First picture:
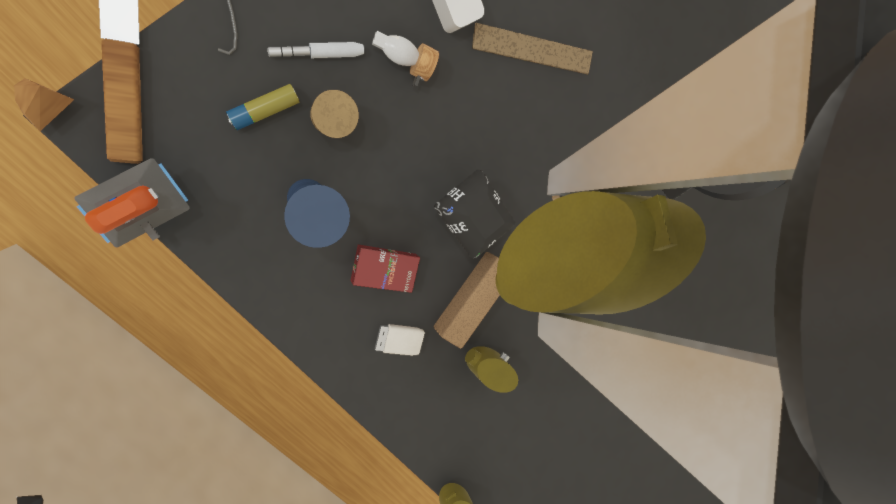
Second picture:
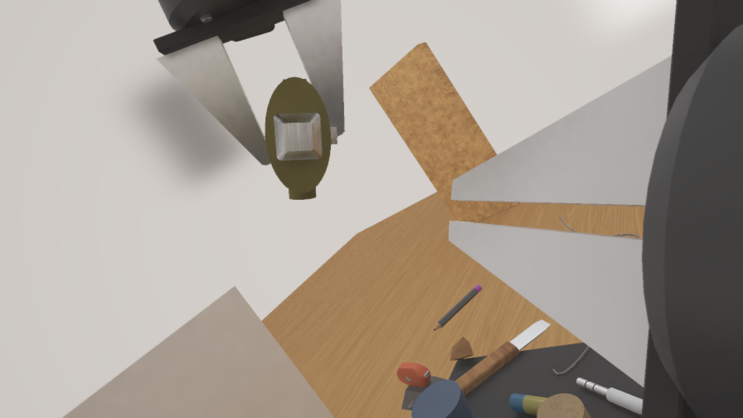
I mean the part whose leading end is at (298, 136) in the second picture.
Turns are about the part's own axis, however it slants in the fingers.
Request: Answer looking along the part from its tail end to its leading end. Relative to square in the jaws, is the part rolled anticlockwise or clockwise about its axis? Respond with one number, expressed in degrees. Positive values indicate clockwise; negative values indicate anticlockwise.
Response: -20
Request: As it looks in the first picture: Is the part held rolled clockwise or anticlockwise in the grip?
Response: anticlockwise
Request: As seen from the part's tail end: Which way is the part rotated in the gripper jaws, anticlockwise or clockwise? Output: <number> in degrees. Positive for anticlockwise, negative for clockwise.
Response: 20
